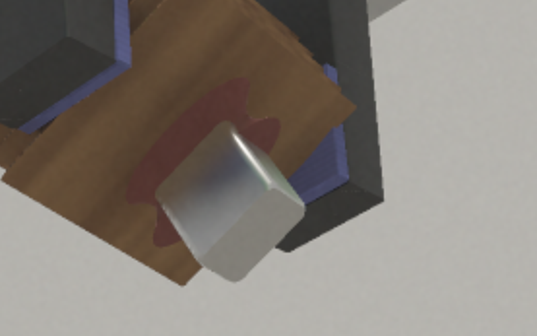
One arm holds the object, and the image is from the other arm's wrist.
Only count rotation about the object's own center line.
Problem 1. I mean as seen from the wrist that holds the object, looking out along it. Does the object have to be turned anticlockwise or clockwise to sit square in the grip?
Clockwise
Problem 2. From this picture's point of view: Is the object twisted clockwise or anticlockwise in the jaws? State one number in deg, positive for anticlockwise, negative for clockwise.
-8
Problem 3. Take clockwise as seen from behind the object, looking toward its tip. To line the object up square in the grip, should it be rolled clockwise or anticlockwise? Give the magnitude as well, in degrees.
Clockwise, 8°
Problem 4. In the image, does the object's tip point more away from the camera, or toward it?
Toward
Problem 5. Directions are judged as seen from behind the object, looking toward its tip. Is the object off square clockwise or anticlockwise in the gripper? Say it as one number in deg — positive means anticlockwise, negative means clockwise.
+8
